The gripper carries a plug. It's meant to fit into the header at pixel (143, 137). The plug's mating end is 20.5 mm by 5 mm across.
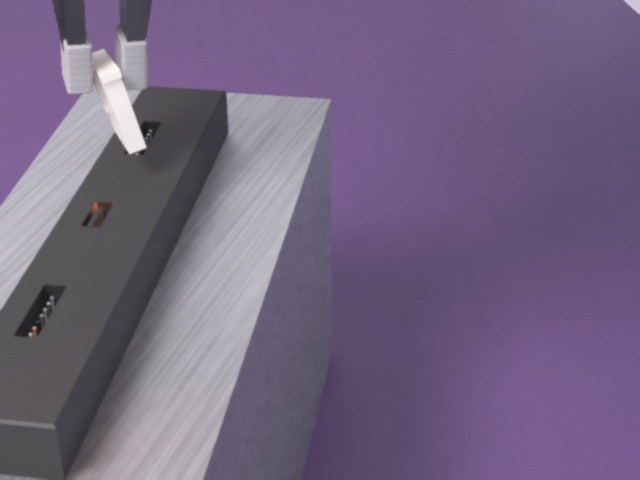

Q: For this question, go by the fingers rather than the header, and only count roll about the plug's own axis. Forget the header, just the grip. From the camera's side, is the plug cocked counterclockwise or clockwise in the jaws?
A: counterclockwise
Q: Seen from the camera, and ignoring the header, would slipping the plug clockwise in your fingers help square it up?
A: Yes
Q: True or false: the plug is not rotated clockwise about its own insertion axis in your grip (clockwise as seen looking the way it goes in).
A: True
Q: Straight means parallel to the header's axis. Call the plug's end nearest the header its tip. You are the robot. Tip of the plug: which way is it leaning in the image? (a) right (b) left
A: a
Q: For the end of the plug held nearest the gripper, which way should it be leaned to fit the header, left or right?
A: right
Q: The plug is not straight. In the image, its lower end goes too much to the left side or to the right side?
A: right
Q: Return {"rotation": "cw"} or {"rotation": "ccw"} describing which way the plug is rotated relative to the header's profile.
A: {"rotation": "ccw"}
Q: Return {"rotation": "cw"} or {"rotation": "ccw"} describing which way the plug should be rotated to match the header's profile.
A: {"rotation": "cw"}
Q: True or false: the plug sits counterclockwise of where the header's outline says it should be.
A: True.
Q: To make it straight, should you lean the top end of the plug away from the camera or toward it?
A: toward
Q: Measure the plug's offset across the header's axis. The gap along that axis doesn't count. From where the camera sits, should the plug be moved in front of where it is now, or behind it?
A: behind
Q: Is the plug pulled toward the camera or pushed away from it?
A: pulled
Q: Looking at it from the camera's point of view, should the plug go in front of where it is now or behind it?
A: behind
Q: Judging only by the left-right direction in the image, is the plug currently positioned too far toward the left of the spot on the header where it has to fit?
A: Yes
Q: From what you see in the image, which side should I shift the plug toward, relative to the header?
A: The right
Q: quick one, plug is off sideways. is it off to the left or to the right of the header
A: to the left
